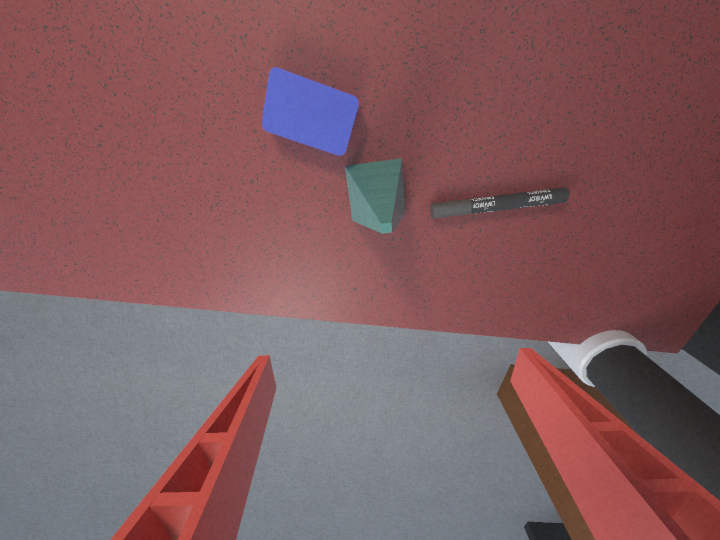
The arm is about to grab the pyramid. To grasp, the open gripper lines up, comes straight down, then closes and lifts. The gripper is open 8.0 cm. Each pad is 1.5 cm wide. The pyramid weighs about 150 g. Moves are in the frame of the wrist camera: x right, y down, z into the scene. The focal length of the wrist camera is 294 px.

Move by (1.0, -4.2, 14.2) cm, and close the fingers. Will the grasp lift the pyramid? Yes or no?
No

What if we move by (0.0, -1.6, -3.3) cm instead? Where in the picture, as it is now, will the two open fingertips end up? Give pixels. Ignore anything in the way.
(229, 349) and (593, 338)

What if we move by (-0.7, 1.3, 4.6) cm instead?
(287, 367) and (451, 362)

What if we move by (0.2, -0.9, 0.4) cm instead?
(281, 341) and (514, 334)

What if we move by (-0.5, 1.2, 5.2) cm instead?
(293, 359) and (450, 355)

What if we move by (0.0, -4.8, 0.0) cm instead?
(273, 226) and (514, 219)

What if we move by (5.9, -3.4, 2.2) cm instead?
(433, 269) and (630, 263)

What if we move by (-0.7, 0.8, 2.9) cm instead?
(277, 367) and (463, 362)
